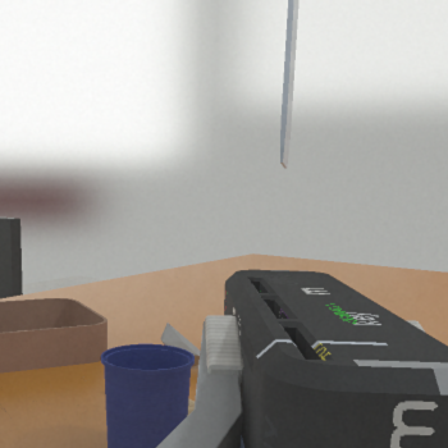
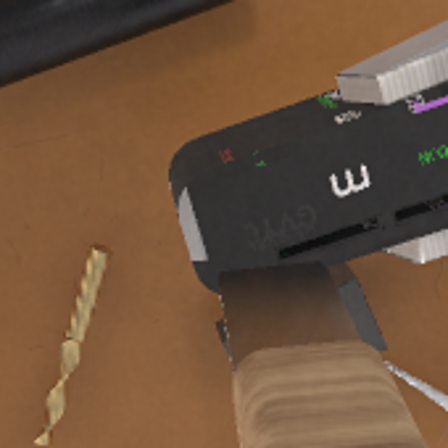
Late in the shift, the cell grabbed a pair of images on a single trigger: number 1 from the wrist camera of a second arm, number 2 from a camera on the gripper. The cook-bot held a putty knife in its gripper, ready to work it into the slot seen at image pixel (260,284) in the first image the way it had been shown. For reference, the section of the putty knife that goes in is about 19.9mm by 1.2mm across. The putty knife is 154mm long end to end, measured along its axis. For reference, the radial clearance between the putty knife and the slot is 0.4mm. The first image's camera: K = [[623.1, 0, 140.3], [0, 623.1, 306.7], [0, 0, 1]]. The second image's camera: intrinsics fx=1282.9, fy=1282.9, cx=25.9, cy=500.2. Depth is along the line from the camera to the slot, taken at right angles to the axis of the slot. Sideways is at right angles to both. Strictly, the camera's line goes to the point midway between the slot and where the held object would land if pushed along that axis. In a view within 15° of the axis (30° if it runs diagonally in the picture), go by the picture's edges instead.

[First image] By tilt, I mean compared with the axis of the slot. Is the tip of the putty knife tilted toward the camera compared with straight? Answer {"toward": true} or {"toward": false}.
{"toward": true}
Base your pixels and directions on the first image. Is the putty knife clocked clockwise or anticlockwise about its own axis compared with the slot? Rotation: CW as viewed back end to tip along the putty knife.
Clockwise
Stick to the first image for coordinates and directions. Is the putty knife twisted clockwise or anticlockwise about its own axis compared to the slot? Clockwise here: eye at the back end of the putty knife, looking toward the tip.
Clockwise
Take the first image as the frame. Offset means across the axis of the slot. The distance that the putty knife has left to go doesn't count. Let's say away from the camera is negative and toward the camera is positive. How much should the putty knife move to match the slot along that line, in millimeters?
+15 mm
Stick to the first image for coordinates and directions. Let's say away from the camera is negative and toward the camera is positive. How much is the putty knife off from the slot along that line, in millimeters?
-15 mm
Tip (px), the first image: (283, 165)
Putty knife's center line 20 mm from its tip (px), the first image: (289, 75)
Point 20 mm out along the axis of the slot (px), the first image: (265, 191)
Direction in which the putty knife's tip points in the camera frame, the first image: [-0.03, 0.99, 0.15]
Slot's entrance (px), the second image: (329, 239)
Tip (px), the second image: (269, 268)
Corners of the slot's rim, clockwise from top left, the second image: (278, 251), (377, 218), (380, 228), (281, 260)
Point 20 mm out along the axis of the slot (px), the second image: (346, 264)
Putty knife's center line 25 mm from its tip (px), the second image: (281, 305)
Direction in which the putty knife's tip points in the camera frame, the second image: [0.09, -0.42, 0.90]
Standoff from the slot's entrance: 26 mm
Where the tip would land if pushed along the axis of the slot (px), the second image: (254, 236)
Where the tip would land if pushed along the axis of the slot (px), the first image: (277, 276)
